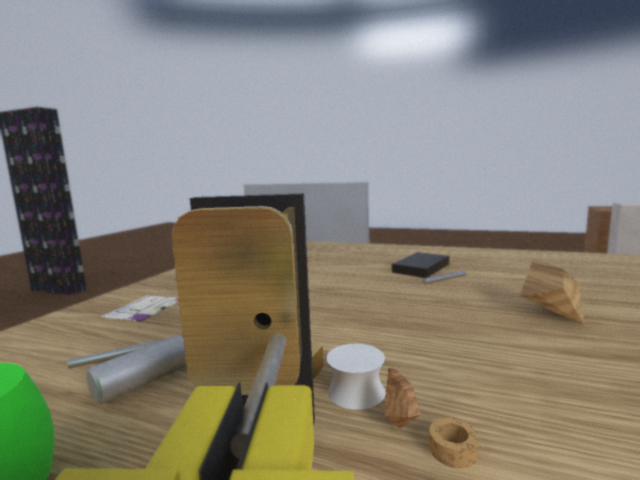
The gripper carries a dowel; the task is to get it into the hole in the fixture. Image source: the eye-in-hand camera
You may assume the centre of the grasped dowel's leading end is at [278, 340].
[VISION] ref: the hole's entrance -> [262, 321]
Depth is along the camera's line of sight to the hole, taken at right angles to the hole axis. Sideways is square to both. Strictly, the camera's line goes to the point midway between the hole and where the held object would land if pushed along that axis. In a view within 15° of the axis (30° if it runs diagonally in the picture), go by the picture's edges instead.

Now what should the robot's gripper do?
Tilt the dowel's rear end 4° to the far side, pivoting on its leading end. Shift the dowel 0.0093 m left. Then guide it straight in.
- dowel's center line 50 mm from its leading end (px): [255, 410]
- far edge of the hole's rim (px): [259, 328]
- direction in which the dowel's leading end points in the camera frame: [0.00, -0.12, 0.99]
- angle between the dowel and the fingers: 8°
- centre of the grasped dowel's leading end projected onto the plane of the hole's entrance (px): [282, 329]
